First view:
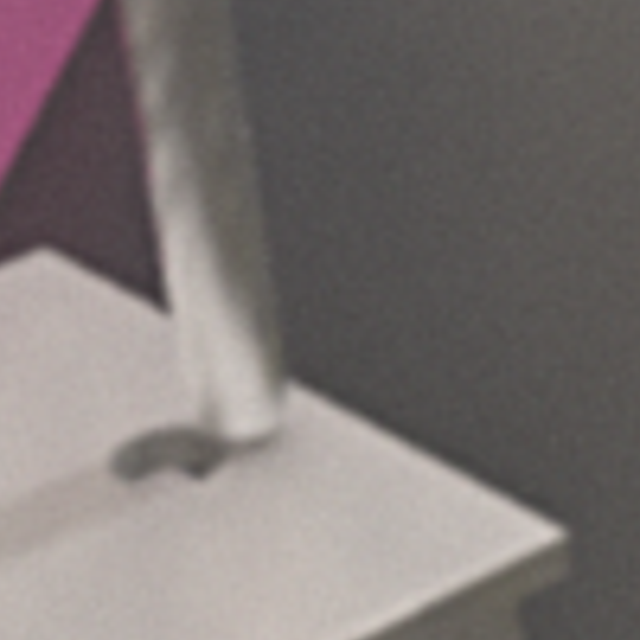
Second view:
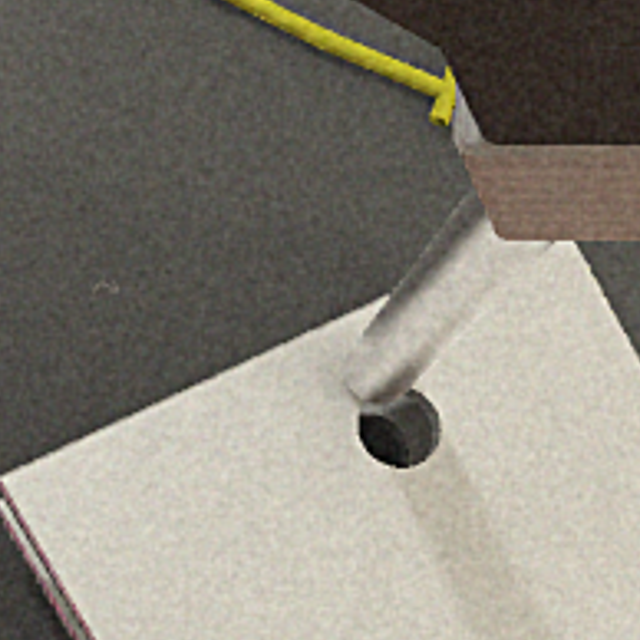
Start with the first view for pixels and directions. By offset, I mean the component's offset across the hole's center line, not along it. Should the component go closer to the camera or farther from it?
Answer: Closer

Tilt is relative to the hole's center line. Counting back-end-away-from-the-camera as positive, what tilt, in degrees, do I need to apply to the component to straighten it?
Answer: -2 degrees

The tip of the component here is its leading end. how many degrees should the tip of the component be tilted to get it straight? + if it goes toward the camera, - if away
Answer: -2°

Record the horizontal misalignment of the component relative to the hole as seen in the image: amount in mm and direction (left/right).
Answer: 6.4 mm right
